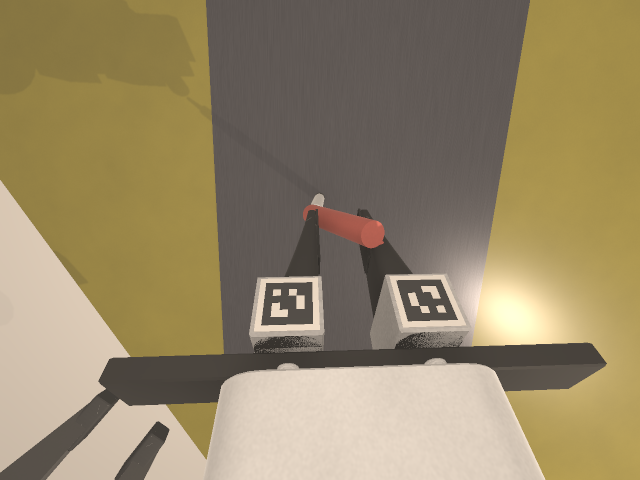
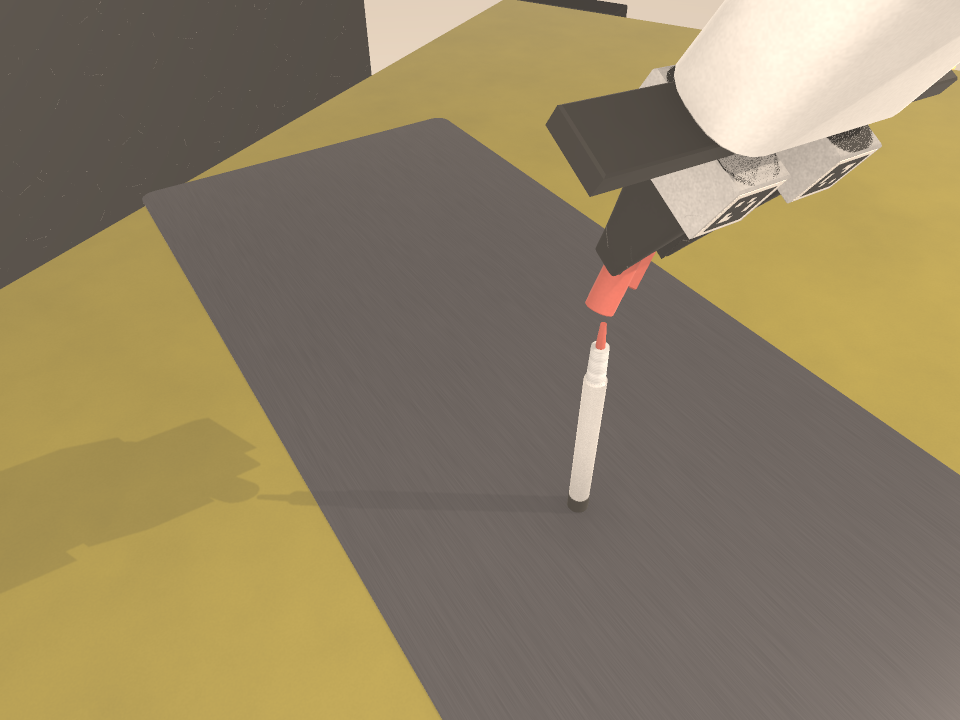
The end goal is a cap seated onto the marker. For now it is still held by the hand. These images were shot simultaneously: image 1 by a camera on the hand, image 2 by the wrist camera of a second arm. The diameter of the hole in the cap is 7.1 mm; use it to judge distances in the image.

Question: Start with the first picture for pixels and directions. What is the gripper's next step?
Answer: Tilt the cap's rear end 28 deg to the left, pivoting on its leading end. Move the cap 2.4 mm toward the bottom of the picture. Then slide it straight on.
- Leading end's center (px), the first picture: (311, 214)
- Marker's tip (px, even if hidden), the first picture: (312, 217)
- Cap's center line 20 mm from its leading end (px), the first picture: (331, 220)
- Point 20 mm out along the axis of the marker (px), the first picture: (309, 226)
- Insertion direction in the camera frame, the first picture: [0.03, -0.23, 0.97]
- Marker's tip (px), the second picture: (603, 323)
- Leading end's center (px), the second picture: (598, 309)
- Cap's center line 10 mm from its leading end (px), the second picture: (614, 279)
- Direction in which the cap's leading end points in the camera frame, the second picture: [-0.38, 0.84, 0.38]
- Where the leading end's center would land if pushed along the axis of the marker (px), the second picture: (597, 320)
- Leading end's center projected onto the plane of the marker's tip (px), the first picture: (312, 212)
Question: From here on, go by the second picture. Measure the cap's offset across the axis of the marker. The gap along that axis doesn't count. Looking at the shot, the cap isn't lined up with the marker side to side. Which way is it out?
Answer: Left
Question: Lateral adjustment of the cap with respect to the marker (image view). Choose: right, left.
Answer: Right
